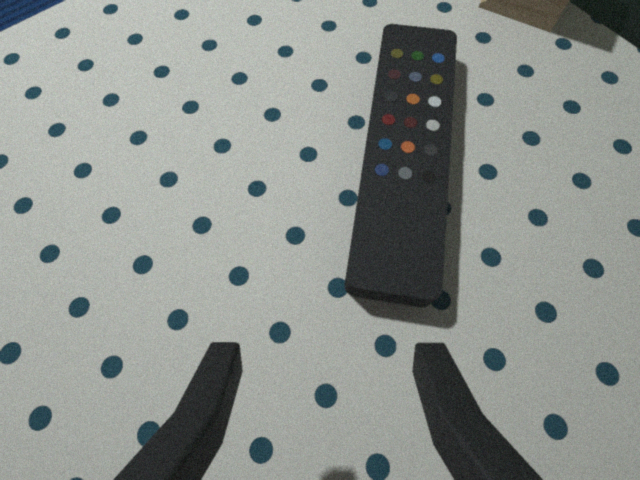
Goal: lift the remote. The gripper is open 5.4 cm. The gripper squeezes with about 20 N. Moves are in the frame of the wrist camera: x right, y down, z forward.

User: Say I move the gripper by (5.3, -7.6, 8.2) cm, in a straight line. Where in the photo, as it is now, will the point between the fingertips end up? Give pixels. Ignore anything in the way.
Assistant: (425, 164)

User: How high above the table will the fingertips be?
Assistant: 1.6 cm

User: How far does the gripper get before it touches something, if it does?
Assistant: About 10.7 cm
